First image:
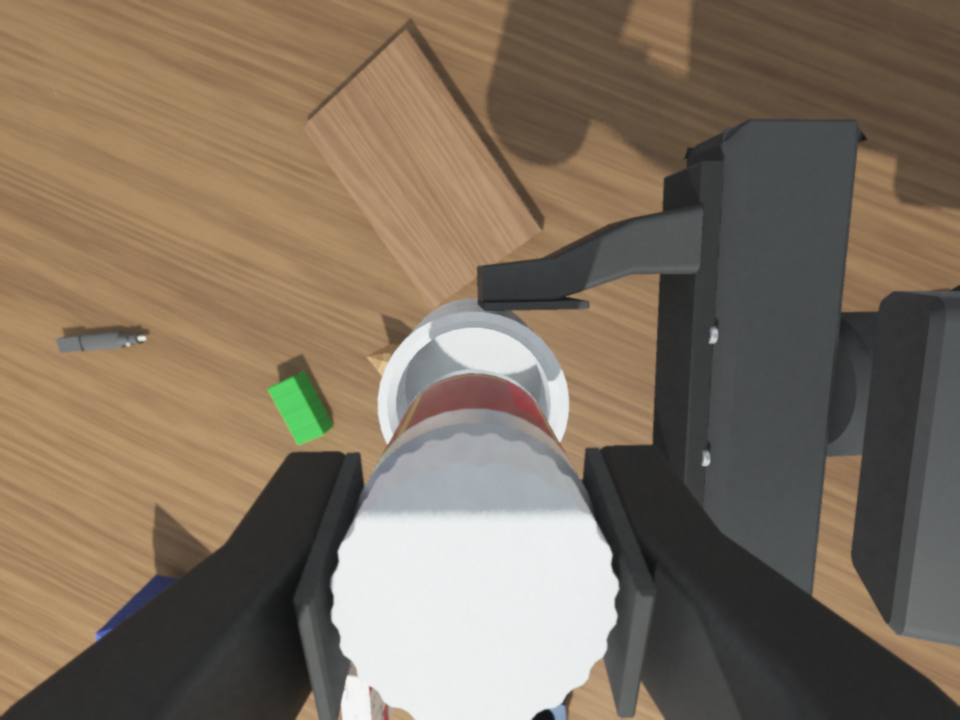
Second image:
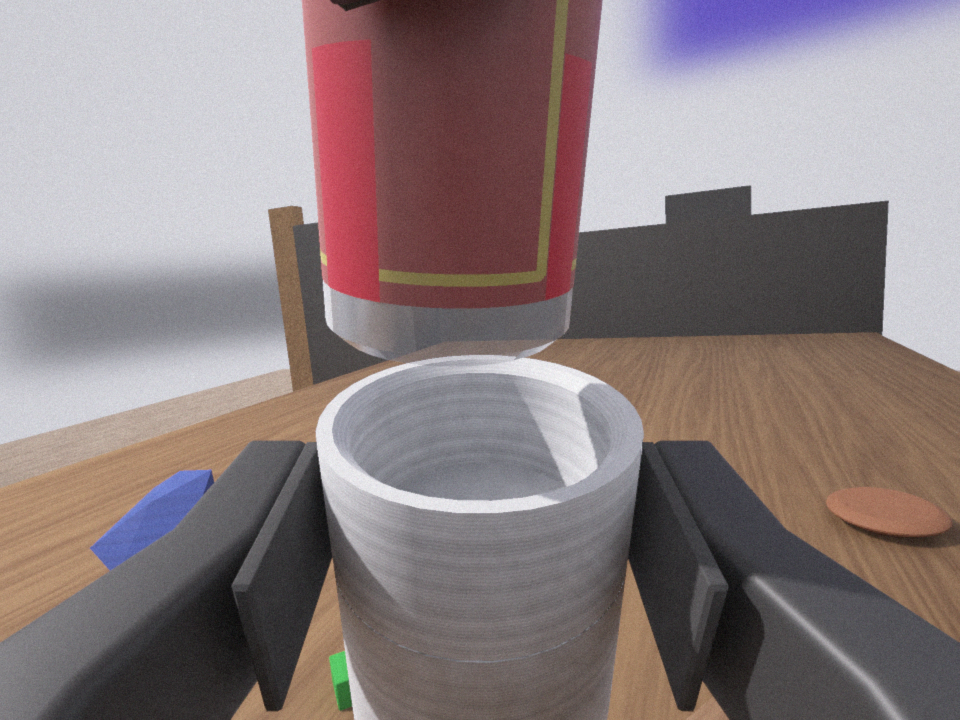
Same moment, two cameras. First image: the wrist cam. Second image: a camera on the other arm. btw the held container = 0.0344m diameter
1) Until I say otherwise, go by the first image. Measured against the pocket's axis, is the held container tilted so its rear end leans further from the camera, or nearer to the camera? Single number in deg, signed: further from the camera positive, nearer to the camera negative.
-2
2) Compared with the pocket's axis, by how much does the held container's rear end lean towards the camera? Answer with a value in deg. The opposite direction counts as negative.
2
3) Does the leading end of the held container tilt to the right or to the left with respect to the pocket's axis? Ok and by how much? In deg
0°
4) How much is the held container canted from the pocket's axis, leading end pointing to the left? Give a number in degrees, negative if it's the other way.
0
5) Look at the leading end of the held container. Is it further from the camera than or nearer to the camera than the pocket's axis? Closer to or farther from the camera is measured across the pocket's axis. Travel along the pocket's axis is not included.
Further
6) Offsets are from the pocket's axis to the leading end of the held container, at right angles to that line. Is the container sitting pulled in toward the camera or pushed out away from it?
Pushed out away from the camera, 4.4 mm.
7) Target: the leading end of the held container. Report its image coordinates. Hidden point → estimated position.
(474, 440)
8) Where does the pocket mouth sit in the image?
(473, 407)
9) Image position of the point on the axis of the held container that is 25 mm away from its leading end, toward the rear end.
(474, 479)
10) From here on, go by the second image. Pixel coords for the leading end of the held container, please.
(449, 327)
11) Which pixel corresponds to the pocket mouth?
(479, 412)
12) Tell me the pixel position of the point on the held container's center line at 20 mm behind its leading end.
(451, 182)
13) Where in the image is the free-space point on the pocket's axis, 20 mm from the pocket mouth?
(479, 286)
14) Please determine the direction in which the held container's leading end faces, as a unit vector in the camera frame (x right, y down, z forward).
[-0.04, 0.93, 0.37]
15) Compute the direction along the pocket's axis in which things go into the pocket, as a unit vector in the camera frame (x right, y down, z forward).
[0.00, 0.93, 0.37]
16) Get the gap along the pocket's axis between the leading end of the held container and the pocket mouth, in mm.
13.9 mm
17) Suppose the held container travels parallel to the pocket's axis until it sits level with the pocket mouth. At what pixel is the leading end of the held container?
(451, 412)
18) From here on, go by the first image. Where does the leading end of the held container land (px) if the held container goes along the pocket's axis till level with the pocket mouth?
(473, 423)
